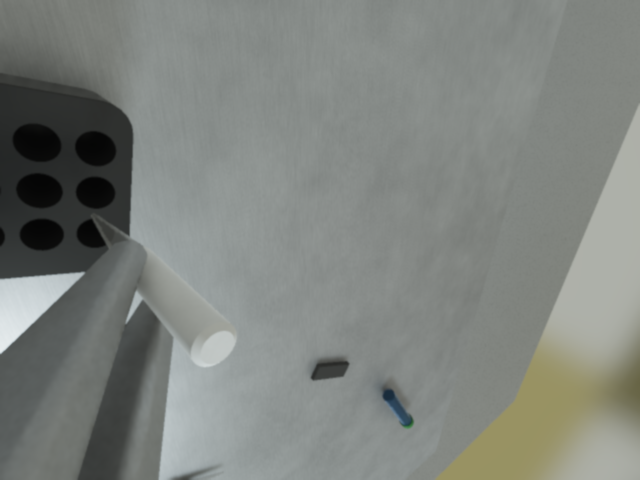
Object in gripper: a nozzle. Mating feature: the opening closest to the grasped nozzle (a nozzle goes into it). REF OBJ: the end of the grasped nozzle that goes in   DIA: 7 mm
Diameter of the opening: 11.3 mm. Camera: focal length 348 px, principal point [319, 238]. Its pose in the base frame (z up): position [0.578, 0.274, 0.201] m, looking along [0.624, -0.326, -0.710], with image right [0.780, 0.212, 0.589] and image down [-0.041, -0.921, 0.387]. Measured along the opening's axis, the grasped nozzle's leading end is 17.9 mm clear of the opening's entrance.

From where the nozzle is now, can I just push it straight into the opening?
No. Swing the nozzle's tail end 7° left and 2° away from the camera, pivoting on its tip. Shift the nozzle 3.0 mm right. Then slide it straight in.
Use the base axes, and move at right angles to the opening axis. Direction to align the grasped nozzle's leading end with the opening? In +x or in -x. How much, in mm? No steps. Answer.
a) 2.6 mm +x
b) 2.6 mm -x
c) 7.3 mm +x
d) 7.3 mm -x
a
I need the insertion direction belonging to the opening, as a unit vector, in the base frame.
[0.00, 0.00, -1.00]
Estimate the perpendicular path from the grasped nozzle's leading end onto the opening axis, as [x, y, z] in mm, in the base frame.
[2.6, 1.7, 0.0]
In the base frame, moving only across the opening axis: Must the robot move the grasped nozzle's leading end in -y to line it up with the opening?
No
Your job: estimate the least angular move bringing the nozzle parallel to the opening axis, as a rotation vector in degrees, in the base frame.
[5, -6, 0]
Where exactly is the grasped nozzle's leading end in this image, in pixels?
[93, 215]
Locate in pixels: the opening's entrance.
[96, 192]
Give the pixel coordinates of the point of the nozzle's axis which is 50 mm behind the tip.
[155, 281]
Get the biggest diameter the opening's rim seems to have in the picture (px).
40 px
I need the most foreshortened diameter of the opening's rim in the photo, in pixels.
32 px
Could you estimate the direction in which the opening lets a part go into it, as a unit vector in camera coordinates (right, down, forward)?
[-0.59, -0.39, 0.71]
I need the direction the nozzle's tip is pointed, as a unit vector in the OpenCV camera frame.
[-0.68, -0.31, 0.67]
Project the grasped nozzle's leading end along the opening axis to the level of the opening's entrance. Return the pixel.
[86, 197]
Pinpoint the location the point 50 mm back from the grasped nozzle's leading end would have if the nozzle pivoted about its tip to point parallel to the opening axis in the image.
[127, 303]
